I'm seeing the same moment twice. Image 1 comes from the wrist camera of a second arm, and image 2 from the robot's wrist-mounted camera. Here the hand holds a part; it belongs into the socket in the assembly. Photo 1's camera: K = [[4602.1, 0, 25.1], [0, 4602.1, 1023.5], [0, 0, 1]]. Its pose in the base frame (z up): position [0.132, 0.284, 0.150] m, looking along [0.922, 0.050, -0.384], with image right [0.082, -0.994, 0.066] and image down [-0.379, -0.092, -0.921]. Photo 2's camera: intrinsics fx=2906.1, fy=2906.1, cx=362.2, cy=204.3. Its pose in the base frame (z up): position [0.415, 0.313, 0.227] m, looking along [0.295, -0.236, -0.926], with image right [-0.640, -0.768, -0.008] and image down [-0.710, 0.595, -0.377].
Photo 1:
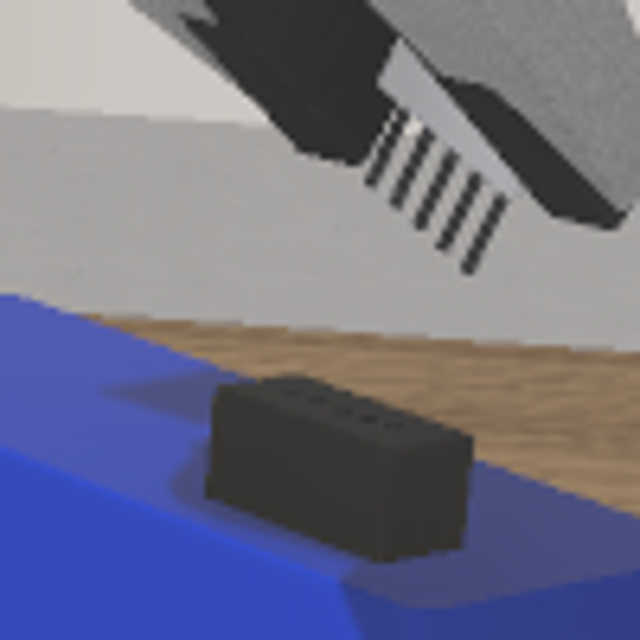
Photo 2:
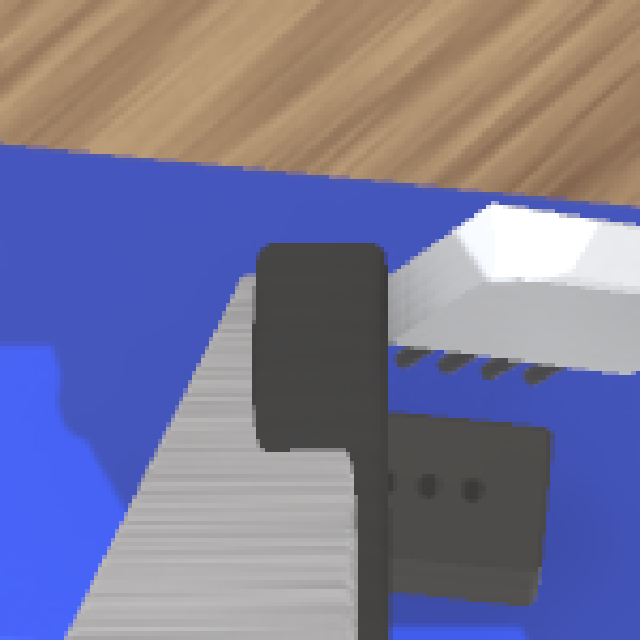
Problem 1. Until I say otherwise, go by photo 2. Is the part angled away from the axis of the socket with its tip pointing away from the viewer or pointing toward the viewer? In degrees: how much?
1.4 degrees away
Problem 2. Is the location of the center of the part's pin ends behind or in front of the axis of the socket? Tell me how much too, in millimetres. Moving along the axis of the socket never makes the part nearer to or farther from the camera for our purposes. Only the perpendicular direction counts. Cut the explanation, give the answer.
2 mm behind
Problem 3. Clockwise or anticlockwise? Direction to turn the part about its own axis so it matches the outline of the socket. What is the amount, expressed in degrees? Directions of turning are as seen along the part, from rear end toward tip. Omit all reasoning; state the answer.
6.6 degrees clockwise
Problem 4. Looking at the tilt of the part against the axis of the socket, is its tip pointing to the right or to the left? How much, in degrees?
24.5 degrees left
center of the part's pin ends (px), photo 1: x=418, y=227
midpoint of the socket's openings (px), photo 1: x=343, y=409
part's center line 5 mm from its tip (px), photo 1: x=446, y=168
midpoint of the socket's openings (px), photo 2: x=384, y=480
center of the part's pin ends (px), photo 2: x=446, y=365
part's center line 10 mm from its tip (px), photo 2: x=531, y=313
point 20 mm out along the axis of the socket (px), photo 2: x=384, y=367
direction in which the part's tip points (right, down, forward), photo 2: [-0.41, 0.31, 0.86]
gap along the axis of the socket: 14 mm
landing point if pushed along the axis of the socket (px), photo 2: x=441, y=442
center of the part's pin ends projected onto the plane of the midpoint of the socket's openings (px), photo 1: x=399, y=415
